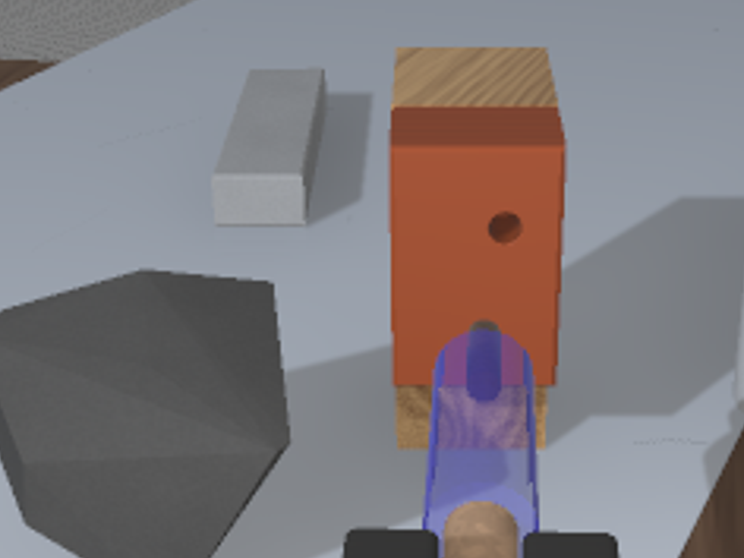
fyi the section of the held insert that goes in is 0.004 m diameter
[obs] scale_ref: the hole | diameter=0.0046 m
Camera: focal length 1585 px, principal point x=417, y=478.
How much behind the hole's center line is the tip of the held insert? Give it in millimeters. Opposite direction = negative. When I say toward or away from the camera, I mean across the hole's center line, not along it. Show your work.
Tip at x=484, y=333, hole at x=505, y=228
Gap along the axis ≈ 28.4 mm
Pushed straight in, it lands at x=479, y=245
Its miss has a component of 14.8 px away from the viewer
Scale that way ≈ 6.78 px/mm
Offset = 14.8 / 6.78 = 2.2 mm
So: 2.2
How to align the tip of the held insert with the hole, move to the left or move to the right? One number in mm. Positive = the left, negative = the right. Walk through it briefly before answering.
Tip at x=484, y=333, hole at x=505, y=228
Gap along the axis ≈ 28.4 mm
Pushed straight in, it lands at x=479, y=245
Its miss has a component of 27.5 px to the left
Scale that way ≈ 7.25 px/mm
Offset = 27.5 / 7.25 = 3.8 mm
So: -3.8
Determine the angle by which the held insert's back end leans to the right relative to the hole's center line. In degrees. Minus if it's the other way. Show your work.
Tip at x=484, y=333
30 mm back along its center line: x=482, y=458
If it were straight, that would be at x=491, y=454
The difference has a component of 9.5 px to the left
At about 9.36 px/mm, that's 9.5 / 9.36 = 1.0 mm
Its back end leans asin(1.0 / 30) = 2° that way, so its tip points to the right
So: -2
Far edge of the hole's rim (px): x=506, y=244
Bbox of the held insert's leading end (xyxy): [468, 319, 500, 348]
